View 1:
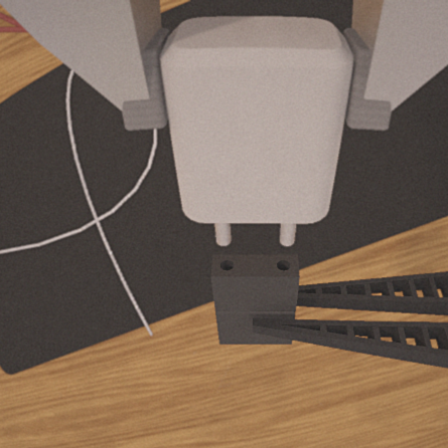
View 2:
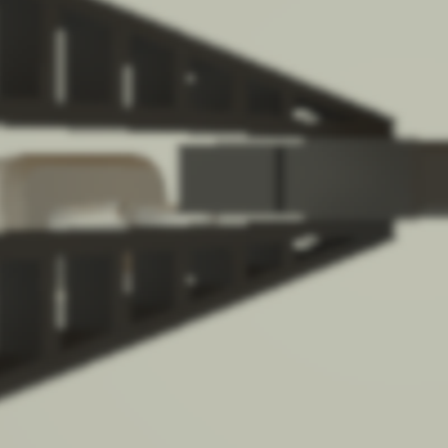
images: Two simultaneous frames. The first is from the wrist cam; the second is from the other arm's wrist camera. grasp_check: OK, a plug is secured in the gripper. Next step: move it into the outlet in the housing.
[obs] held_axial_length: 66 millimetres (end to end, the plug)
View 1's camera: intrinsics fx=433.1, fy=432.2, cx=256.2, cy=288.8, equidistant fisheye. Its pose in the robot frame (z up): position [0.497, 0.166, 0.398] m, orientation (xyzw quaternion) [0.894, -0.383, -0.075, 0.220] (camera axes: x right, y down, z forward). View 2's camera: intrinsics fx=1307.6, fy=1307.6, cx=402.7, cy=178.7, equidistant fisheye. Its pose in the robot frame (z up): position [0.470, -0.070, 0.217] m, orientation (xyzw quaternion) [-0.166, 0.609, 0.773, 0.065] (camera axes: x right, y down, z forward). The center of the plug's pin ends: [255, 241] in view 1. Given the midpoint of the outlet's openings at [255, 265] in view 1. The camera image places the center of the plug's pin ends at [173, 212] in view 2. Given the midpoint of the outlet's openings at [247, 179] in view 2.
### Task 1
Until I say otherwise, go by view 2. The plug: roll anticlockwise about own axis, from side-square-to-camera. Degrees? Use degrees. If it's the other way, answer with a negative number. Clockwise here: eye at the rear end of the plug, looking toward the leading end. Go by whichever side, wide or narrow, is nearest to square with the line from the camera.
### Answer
3
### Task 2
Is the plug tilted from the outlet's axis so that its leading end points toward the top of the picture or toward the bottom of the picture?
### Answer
Up
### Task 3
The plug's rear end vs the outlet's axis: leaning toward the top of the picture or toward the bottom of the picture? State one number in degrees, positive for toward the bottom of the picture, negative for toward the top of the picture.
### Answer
5
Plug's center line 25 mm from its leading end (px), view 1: [255, 178]
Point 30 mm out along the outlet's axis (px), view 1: [255, 194]
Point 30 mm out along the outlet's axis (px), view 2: [116, 179]
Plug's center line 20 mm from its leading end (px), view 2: [92, 221]
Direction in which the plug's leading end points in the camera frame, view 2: [0.81, -0.09, -0.58]
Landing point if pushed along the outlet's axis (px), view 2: [246, 214]
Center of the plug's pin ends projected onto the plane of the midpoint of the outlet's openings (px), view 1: [255, 277]
